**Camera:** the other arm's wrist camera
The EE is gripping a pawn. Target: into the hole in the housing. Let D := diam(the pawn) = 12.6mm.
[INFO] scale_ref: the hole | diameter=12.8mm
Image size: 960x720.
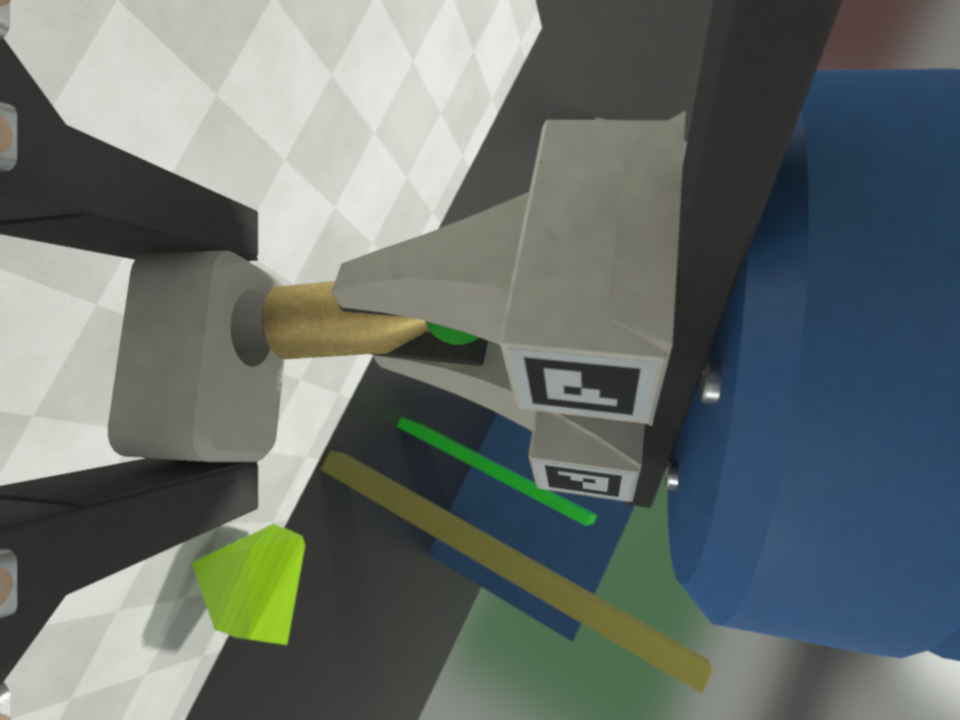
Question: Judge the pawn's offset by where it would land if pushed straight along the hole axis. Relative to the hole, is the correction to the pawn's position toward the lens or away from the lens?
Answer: Toward the lens
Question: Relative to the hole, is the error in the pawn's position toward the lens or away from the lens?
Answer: Away from the lens
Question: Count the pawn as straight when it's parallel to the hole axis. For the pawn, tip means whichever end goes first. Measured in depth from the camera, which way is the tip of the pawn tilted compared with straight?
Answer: Away from the camera
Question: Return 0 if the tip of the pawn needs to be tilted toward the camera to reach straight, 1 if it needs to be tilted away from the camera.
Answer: 0
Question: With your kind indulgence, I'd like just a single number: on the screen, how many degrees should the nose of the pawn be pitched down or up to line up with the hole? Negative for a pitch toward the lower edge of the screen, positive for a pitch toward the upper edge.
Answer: +4.5°
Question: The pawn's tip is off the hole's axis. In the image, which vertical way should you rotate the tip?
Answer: Up
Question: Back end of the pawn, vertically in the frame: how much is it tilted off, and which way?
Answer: 4.5°, up
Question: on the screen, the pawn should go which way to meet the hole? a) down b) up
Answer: a
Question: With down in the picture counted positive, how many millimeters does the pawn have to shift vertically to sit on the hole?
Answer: 0.9 mm
